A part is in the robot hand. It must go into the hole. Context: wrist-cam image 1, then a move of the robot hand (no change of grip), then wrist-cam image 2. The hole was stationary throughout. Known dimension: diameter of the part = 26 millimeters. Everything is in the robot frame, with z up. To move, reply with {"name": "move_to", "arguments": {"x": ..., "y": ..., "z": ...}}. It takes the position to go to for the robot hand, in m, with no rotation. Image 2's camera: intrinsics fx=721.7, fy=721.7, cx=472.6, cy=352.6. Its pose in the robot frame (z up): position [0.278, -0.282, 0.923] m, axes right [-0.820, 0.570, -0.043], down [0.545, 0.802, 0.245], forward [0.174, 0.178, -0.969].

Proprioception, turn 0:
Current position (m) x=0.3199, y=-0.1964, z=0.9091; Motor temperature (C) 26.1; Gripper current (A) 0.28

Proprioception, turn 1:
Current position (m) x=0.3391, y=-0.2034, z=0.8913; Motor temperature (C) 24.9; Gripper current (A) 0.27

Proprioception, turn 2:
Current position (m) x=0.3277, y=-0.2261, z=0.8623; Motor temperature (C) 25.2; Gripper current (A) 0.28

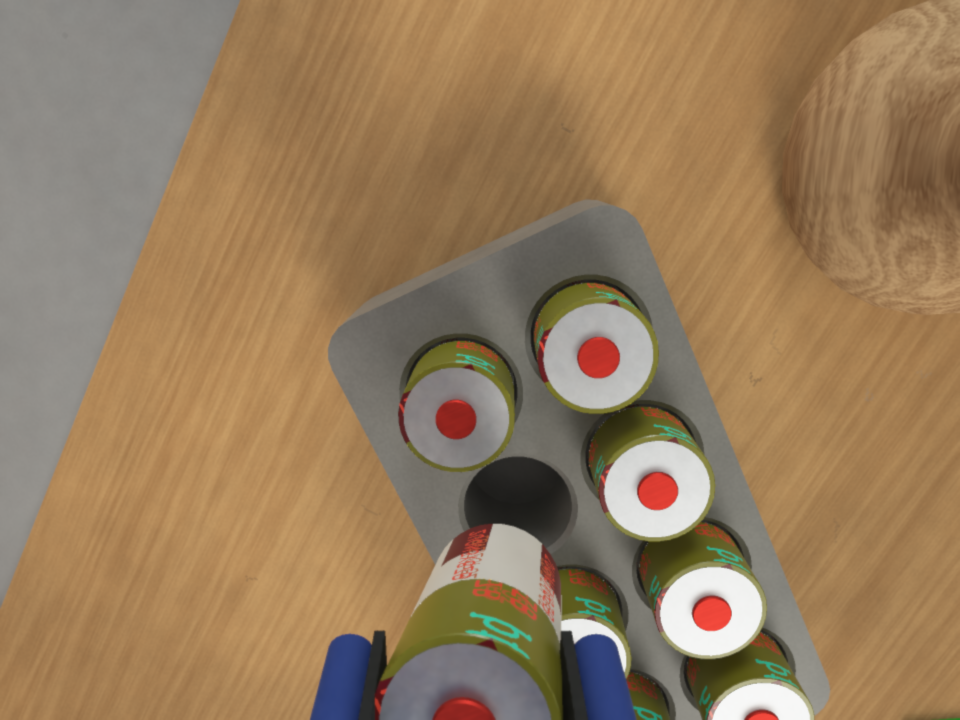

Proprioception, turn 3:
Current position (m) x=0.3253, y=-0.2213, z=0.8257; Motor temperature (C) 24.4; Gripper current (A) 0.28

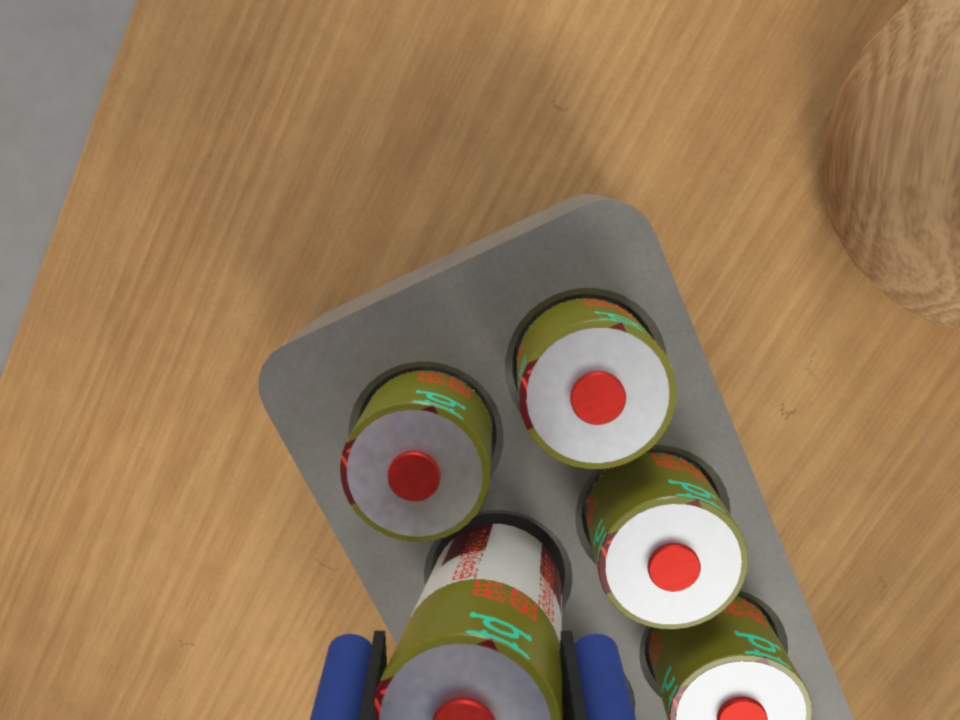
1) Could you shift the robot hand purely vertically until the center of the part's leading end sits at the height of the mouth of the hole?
{"name": "move_to", "arguments": {"x": 0.3253, "y": -0.2213, "z": 0.8232}}

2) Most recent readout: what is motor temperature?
24.4 C
